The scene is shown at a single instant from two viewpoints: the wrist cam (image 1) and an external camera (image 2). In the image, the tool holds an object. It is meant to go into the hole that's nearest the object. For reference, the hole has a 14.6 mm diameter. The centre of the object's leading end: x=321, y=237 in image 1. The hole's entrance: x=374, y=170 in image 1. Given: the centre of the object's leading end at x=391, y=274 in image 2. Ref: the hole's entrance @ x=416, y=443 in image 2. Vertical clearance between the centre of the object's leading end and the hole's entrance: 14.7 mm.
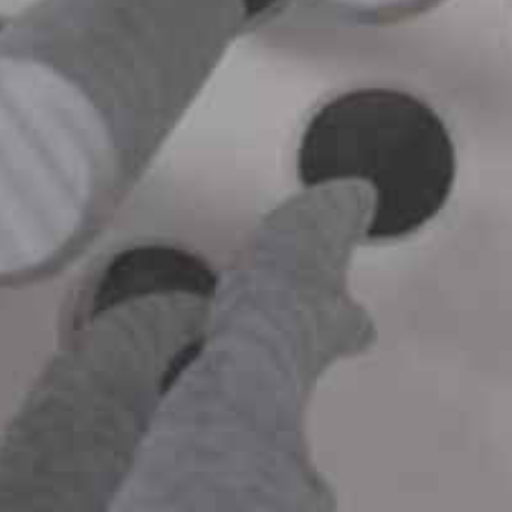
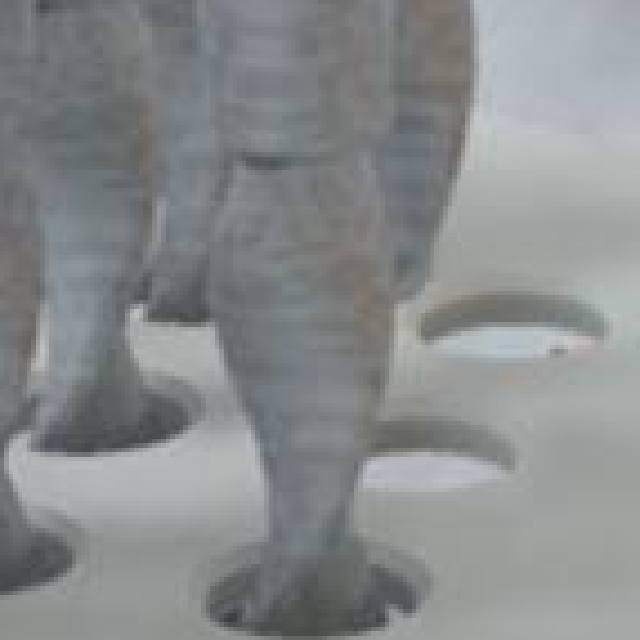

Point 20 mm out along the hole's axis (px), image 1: x=356, y=232
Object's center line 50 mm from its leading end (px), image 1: x=242, y=466
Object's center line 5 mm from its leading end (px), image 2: x=390, y=208
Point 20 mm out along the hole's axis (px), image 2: x=411, y=185
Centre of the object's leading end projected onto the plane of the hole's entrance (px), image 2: x=395, y=464
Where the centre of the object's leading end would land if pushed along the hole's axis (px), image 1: x=337, y=191
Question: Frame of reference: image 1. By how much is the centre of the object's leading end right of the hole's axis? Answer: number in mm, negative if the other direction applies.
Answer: -2.7
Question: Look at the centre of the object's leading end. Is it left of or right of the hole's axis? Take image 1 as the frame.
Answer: Left
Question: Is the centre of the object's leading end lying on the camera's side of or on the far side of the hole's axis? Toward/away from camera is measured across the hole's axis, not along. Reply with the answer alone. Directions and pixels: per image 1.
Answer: Far side
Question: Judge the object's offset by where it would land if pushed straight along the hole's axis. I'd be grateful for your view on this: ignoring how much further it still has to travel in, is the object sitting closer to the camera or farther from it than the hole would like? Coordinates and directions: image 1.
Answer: farther
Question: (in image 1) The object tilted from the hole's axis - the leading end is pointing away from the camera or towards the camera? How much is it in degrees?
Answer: 0°
